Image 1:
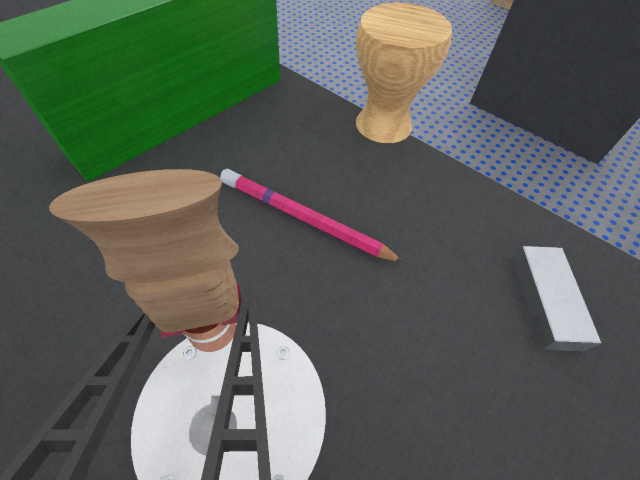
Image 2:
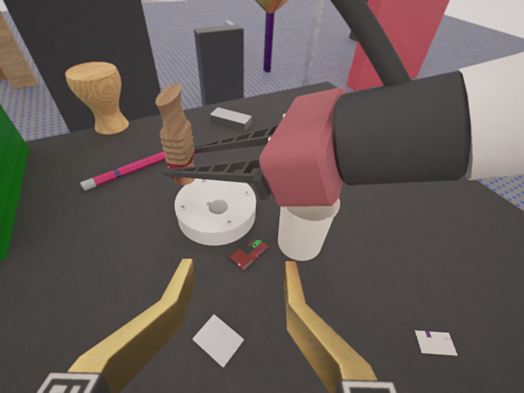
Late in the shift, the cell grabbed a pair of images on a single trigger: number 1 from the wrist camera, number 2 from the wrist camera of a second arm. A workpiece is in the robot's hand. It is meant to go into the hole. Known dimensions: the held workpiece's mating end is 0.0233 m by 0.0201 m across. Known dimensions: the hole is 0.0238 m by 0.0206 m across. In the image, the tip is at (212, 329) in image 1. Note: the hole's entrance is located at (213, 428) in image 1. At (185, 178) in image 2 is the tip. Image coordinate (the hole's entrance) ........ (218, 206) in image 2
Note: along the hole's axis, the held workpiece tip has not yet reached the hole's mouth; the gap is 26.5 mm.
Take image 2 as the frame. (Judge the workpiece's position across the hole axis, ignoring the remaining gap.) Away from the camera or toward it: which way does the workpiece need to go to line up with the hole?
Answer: toward
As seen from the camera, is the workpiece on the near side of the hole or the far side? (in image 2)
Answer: far
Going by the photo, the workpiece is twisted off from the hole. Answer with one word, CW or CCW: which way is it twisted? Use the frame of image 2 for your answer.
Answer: CCW
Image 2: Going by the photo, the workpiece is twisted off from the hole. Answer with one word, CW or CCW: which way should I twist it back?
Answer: CW
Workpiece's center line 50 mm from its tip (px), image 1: (181, 272)
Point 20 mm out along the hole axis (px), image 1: (202, 421)
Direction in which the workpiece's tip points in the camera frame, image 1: [-0.03, 0.56, 0.82]
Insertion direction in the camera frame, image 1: [-0.02, 0.57, 0.82]
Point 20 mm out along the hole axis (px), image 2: (216, 192)
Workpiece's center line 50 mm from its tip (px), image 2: (176, 135)
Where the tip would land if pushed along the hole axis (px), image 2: (188, 197)
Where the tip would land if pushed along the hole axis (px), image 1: (223, 348)
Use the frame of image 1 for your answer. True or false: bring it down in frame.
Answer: True
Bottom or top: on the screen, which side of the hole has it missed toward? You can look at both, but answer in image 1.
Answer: top
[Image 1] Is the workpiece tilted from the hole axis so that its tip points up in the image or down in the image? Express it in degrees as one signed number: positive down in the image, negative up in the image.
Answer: 0
